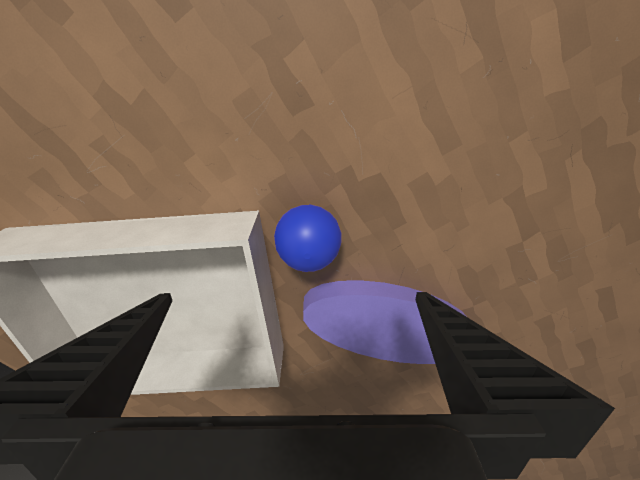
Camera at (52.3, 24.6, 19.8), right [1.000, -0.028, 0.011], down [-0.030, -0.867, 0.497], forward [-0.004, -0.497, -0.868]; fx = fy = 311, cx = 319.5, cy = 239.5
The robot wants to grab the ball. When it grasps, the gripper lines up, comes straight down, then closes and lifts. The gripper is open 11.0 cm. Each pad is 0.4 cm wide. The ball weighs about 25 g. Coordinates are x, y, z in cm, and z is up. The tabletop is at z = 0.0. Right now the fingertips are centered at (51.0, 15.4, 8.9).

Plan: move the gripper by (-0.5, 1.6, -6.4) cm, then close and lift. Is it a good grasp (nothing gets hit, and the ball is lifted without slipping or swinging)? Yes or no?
No
